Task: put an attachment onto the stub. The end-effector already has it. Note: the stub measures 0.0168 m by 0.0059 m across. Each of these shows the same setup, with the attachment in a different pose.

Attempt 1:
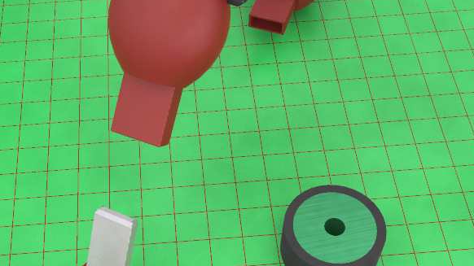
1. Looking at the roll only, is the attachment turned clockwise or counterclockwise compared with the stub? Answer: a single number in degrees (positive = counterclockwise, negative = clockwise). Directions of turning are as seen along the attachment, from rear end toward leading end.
1
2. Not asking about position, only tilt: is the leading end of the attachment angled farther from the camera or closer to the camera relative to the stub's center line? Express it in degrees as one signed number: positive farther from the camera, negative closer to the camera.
-13
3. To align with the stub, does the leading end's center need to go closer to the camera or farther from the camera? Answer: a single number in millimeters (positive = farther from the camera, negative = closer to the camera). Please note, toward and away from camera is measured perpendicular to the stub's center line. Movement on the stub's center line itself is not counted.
-6.8
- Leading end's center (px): [139, 137]
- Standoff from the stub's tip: 30.9 mm

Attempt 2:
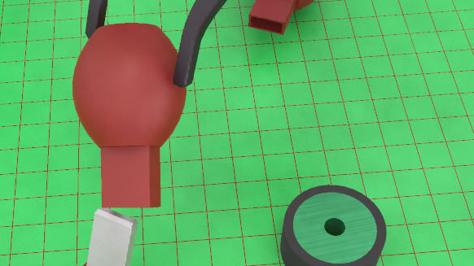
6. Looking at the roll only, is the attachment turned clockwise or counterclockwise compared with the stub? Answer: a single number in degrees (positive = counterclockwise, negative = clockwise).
-2
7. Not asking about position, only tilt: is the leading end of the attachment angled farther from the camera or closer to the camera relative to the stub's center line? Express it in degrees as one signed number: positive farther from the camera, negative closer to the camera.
-29
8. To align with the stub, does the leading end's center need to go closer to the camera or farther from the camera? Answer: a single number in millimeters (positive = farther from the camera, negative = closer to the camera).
3.7
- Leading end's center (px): [131, 207]
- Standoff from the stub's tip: 6.4 mm

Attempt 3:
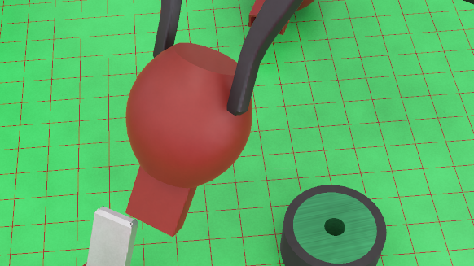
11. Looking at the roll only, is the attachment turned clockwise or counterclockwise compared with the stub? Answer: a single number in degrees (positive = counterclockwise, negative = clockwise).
1
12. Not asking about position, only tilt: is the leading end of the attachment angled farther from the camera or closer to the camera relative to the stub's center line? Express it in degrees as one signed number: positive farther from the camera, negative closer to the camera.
2
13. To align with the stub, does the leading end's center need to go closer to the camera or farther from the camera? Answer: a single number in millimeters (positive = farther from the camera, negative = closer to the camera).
6.1
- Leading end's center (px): [154, 219]
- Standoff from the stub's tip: 4.3 mm

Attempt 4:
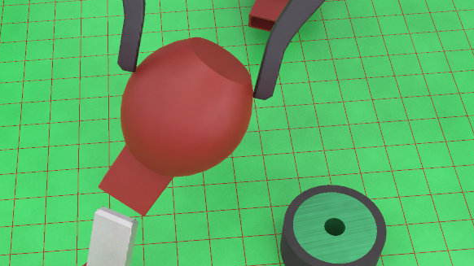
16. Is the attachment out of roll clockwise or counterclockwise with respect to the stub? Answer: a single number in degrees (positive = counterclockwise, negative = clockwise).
14
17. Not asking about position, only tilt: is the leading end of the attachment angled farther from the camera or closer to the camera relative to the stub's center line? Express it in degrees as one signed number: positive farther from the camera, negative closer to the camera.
8
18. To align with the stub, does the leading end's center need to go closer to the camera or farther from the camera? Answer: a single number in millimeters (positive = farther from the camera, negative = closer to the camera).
0.7
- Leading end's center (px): [124, 195]
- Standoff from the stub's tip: 9.2 mm

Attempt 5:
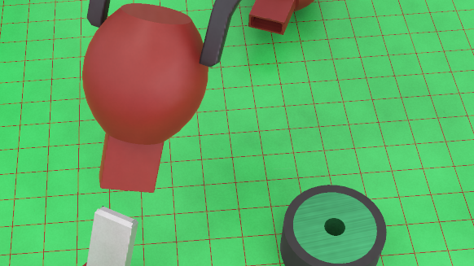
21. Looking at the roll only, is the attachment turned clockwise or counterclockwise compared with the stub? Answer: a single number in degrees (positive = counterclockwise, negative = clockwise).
34
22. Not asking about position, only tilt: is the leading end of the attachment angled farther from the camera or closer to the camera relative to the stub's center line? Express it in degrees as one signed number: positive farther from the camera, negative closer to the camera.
0
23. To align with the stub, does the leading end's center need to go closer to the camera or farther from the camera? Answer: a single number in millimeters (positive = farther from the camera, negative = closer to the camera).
-3.7
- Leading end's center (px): [126, 184]
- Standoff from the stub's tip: 11.7 mm

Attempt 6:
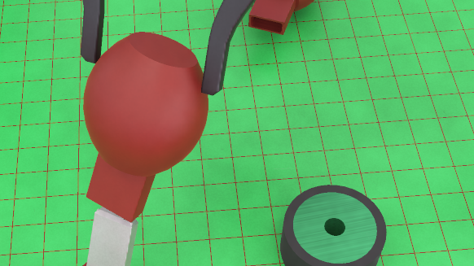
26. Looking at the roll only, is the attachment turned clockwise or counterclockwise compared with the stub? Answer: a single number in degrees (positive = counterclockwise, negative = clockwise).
0
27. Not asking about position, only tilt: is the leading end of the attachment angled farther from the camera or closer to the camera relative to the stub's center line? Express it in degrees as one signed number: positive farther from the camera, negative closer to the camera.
6
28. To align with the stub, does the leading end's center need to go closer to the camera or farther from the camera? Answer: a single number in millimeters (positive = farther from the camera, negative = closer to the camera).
0.5
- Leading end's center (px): [114, 204]
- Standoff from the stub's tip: 4.5 mm

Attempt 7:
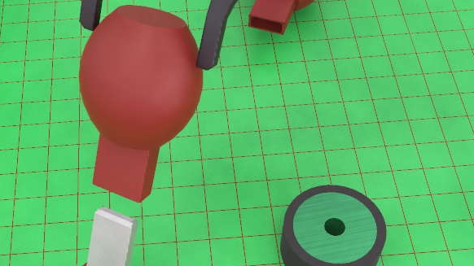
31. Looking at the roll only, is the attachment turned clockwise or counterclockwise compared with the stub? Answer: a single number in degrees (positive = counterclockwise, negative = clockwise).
0
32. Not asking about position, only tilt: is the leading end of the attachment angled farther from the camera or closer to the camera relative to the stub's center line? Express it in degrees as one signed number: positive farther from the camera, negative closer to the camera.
0
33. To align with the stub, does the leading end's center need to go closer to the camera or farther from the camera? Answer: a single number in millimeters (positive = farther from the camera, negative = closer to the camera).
0.0
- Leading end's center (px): [121, 189]
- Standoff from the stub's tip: 11.5 mm

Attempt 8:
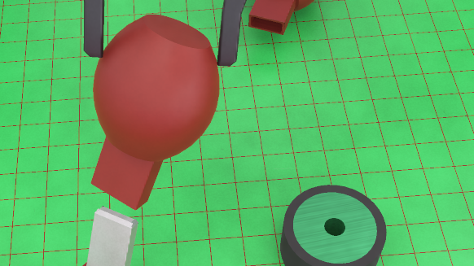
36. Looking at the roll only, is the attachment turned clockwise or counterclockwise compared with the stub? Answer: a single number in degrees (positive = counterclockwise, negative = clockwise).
-2
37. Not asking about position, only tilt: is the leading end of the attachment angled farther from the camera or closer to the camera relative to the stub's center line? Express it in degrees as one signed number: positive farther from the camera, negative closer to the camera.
4
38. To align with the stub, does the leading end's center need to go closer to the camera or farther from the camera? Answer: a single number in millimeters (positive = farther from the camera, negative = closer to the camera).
1.7
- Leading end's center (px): [119, 192]
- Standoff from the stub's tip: 10.8 mm
